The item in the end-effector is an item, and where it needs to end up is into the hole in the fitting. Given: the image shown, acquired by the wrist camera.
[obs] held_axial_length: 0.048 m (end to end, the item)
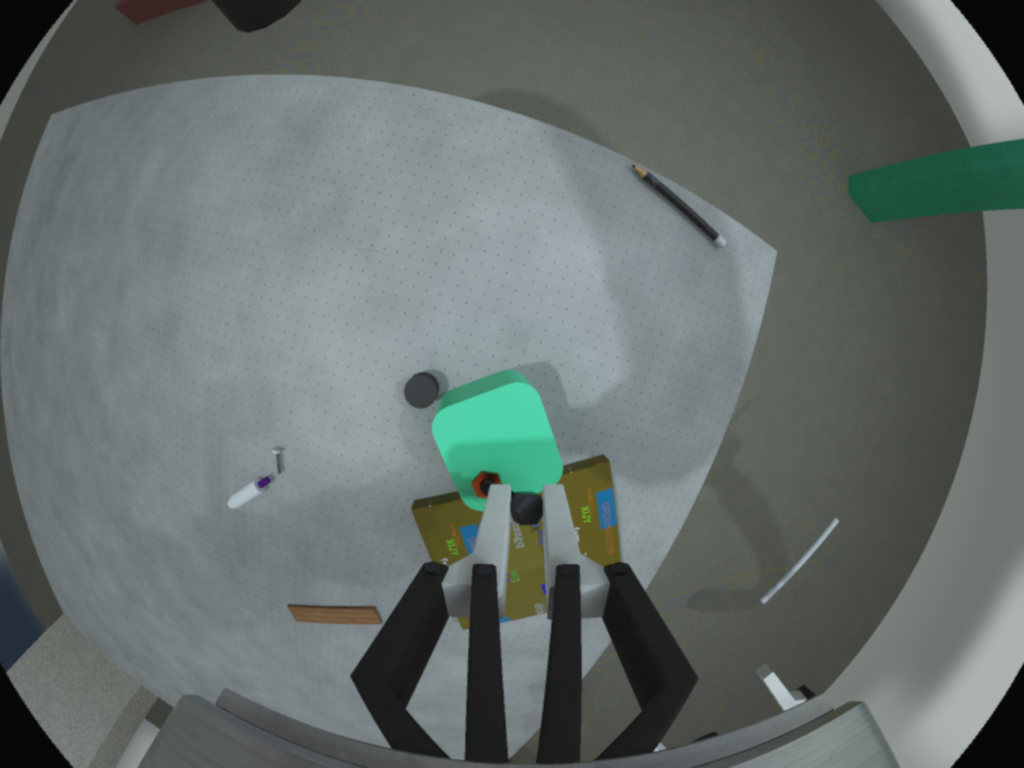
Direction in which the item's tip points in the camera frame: [-0.41, 0.07, 0.91]
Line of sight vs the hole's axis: 26°
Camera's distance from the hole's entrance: 18.8 cm
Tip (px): (487, 487)
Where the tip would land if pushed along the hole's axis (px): (487, 486)

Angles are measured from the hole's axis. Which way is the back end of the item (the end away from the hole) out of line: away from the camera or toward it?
Toward it

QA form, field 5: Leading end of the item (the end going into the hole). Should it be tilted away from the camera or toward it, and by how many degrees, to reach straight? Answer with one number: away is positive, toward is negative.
-13°
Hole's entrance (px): (487, 486)
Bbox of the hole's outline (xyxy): [479, 478, 495, 493]
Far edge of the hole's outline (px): (488, 493)
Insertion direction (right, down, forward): [-0.11, -0.17, 0.98]
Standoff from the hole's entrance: 1.6 mm
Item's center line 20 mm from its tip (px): (502, 495)

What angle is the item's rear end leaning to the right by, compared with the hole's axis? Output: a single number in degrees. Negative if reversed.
19

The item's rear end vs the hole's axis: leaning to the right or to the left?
Right
